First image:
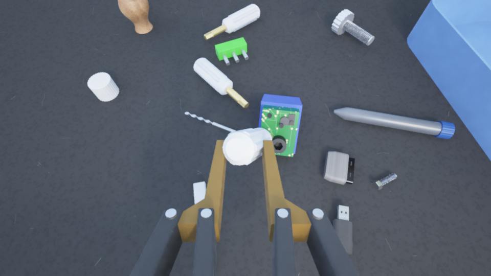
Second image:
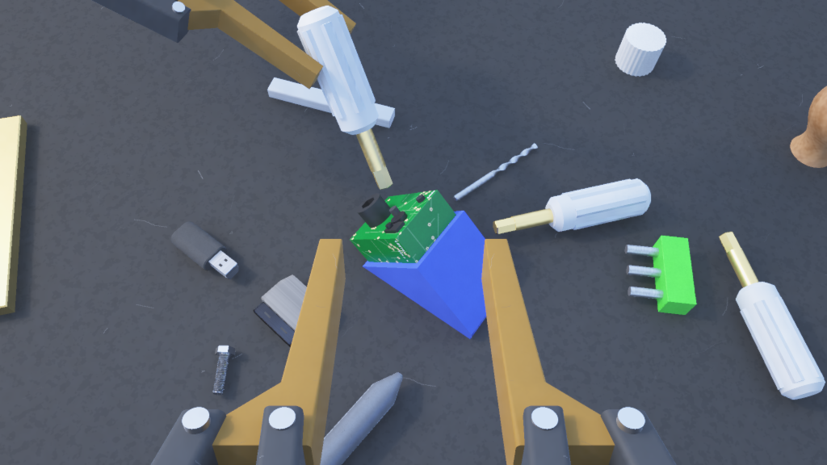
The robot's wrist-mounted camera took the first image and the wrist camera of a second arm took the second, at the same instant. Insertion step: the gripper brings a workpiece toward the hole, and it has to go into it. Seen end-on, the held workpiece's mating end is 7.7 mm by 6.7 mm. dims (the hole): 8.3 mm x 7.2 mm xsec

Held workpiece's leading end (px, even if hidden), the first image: (269, 136)
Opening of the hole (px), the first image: (278, 146)
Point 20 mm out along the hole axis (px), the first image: (278, 154)
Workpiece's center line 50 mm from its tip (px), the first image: (253, 142)
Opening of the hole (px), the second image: (368, 202)
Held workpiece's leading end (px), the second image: (385, 186)
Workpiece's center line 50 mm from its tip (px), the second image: (346, 89)
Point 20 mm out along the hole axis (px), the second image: (342, 171)
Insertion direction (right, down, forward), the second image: [0.58, 0.72, 0.38]
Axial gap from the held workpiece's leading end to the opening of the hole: 0.0022 m
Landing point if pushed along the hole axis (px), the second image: (388, 189)
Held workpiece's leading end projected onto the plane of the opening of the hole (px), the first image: (269, 135)

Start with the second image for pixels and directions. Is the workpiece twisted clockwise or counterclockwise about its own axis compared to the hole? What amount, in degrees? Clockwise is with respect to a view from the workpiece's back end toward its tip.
Can't tell exactly from this view: probably between 0° and 28° counterclockwise. I'd look again from closer, or from another side.

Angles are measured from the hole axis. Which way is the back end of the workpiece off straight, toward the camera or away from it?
Toward the camera, by 6°.

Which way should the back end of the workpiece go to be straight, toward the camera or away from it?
Away from the camera, by 6°.

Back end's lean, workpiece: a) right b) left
a

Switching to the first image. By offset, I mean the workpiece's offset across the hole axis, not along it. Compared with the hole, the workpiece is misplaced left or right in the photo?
Left

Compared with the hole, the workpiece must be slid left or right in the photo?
Right
